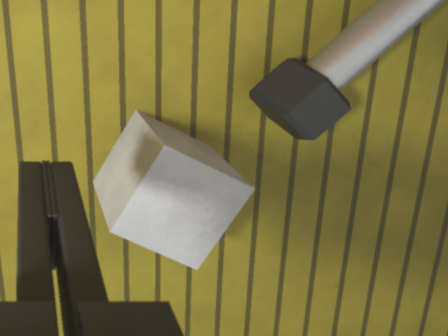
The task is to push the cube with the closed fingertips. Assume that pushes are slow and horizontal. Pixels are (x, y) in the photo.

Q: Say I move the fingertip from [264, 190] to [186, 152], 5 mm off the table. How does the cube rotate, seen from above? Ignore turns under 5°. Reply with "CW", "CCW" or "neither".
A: CCW
